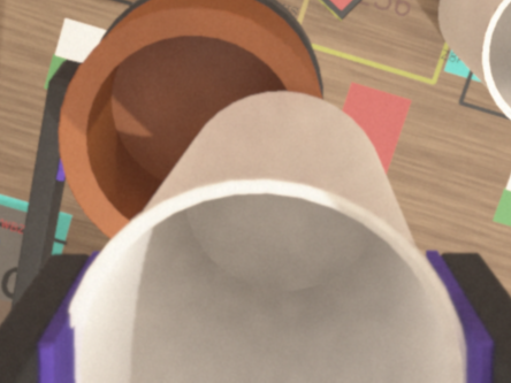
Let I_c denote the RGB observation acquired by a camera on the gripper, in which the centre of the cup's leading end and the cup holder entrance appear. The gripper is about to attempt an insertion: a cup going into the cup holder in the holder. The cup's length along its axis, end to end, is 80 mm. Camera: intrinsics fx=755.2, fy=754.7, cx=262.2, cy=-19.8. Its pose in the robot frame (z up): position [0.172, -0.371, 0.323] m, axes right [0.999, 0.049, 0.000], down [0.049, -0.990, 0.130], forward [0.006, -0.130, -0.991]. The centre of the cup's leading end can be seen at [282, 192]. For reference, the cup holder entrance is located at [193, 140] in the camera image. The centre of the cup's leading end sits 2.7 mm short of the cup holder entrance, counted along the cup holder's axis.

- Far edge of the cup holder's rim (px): [185, 241]
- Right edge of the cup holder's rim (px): [300, 149]
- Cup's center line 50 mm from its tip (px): [272, 285]
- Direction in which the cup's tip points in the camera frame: [0.06, -0.05, 1.00]
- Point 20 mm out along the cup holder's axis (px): [185, 171]
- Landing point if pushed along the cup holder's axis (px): [282, 188]
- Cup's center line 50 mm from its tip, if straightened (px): [289, 306]

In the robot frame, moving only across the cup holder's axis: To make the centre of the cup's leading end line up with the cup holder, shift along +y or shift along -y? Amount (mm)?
+y, 11.2 mm

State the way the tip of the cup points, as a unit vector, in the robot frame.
[0.07, -0.07, -1.00]

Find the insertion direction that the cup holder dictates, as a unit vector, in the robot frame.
[0.00, 0.00, -1.00]

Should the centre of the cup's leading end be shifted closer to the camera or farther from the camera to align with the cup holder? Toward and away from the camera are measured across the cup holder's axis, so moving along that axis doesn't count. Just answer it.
Closer

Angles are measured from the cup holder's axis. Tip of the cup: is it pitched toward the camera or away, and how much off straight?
Away, 4°
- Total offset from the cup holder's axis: 25.2 mm
